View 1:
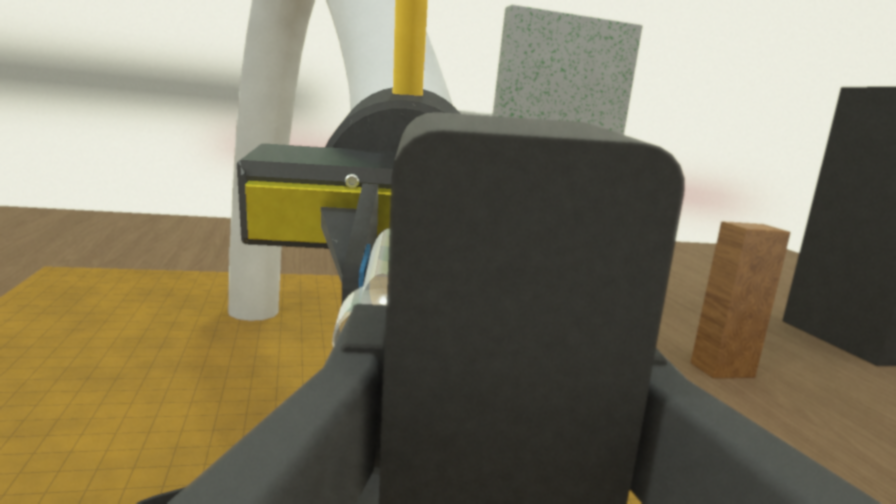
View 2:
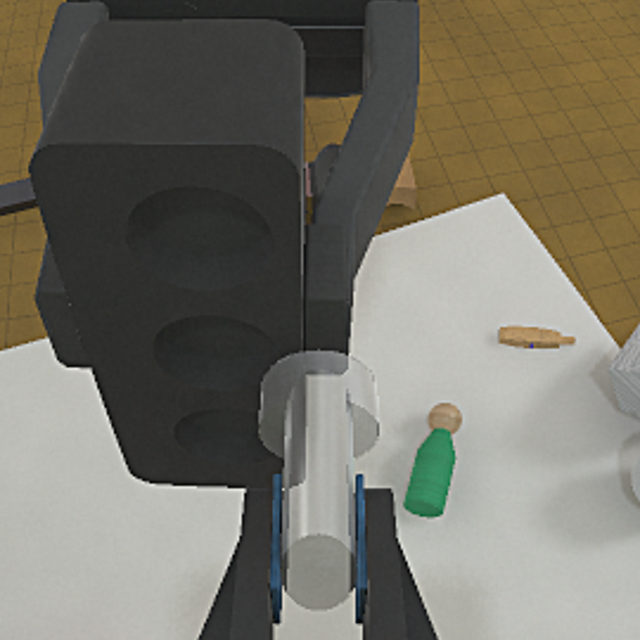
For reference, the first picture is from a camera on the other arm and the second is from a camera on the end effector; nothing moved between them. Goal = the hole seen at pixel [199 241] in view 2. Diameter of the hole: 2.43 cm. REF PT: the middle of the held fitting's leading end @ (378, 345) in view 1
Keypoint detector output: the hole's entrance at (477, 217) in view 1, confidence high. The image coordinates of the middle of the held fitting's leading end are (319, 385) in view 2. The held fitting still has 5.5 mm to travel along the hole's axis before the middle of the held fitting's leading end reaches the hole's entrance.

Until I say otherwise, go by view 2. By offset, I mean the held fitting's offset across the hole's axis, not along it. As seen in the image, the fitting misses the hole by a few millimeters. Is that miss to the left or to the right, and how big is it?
To the right, 22.3 mm
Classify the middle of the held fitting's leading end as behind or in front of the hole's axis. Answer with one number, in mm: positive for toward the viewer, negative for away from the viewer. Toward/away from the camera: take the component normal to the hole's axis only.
-30.8
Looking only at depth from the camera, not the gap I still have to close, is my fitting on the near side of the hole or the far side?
It's on the far side.
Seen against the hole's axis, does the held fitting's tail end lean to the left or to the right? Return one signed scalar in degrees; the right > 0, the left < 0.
-1
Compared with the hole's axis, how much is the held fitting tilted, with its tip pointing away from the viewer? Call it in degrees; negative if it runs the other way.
5
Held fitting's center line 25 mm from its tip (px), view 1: (385, 297)
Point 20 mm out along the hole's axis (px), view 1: (470, 197)
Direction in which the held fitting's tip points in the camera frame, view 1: [0.03, 0.37, -0.93]
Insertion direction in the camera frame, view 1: [0.04, 0.29, -0.96]
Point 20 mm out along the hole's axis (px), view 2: (184, 340)
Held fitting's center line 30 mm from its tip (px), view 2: (318, 526)
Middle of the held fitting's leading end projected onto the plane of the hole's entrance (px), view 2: (319, 361)
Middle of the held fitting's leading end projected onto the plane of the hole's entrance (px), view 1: (377, 356)
